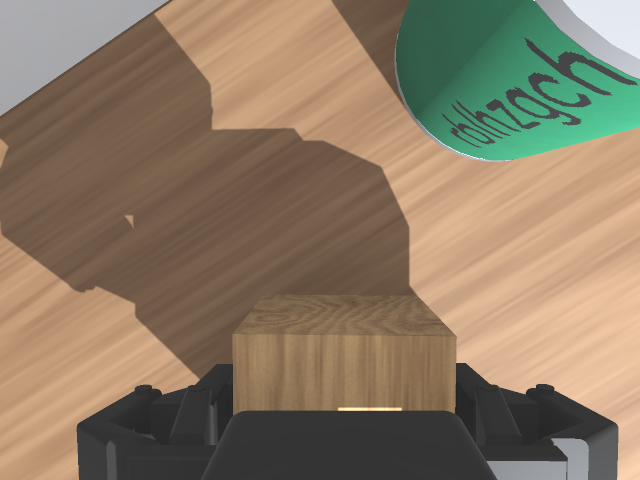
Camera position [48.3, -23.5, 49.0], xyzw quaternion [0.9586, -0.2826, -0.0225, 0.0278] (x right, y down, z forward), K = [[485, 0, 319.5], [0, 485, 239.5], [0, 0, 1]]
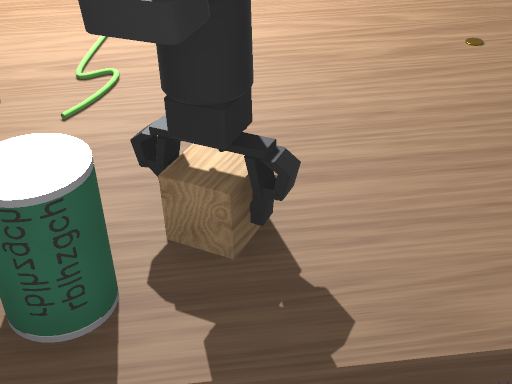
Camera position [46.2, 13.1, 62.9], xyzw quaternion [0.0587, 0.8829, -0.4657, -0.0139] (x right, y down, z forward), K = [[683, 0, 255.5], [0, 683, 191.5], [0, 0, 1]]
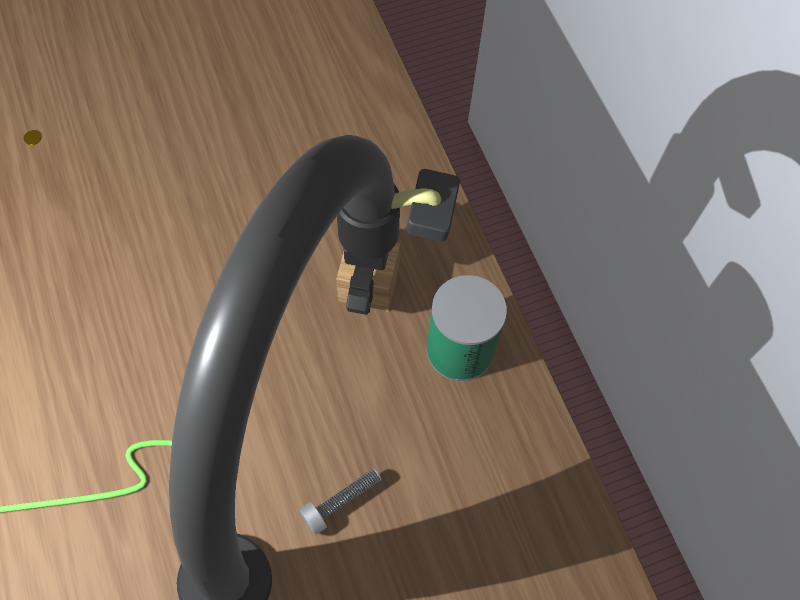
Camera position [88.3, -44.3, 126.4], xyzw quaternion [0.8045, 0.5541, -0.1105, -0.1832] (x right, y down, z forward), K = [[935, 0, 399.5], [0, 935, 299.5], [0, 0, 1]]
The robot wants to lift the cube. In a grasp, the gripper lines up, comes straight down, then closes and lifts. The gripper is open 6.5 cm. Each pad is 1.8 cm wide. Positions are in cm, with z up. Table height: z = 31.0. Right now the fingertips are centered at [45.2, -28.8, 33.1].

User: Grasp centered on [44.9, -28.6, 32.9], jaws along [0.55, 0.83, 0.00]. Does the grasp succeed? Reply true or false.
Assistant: true
